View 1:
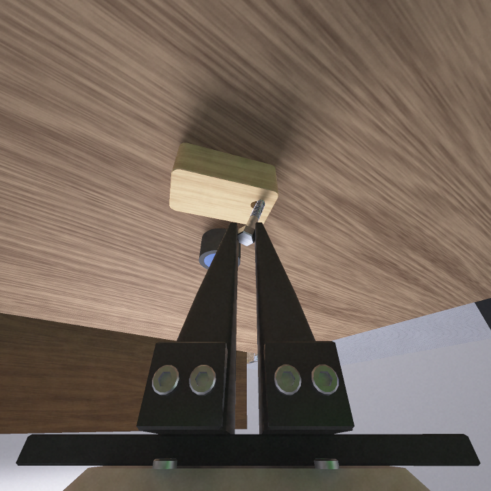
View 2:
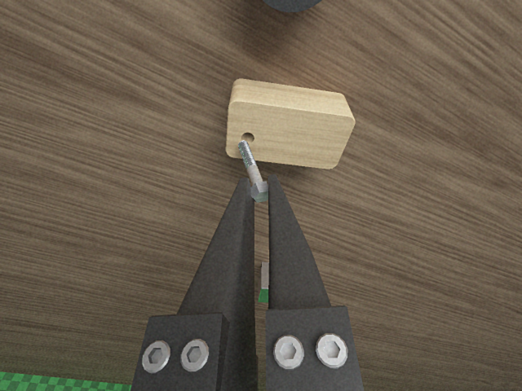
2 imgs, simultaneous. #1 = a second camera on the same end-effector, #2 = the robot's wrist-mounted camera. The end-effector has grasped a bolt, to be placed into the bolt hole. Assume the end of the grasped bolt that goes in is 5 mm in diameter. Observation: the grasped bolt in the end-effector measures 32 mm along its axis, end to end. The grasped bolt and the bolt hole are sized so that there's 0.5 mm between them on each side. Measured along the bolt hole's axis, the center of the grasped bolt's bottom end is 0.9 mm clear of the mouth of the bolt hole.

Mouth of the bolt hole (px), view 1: [255, 205]
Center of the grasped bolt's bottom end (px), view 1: [261, 203]
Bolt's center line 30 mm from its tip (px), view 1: [245, 237]
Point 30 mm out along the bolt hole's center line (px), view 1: [257, 249]
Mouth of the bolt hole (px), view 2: [247, 138]
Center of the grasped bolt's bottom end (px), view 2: [242, 144]
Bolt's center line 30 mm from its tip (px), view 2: [261, 193]
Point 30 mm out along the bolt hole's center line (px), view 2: [244, 181]
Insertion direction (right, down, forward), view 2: [0.01, -0.71, 0.70]
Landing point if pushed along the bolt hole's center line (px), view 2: [242, 143]
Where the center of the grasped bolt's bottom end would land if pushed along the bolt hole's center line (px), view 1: [261, 202]
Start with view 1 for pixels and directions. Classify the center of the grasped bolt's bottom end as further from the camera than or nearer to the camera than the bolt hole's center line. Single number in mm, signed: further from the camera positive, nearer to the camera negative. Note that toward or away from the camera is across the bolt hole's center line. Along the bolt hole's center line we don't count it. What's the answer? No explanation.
-2.2
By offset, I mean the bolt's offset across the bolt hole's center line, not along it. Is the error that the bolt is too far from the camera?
No
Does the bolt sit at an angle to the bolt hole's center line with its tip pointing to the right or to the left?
Right
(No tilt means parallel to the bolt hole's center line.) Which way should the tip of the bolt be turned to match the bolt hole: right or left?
Left
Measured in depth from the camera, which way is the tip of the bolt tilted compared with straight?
Away from the camera
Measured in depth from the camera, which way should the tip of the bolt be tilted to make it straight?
Toward the camera
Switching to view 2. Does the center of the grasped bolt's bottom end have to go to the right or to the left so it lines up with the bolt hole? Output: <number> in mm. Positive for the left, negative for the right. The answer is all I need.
-2.1
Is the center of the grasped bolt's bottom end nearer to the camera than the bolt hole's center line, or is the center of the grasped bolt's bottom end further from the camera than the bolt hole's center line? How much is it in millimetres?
Further, 3.1 mm
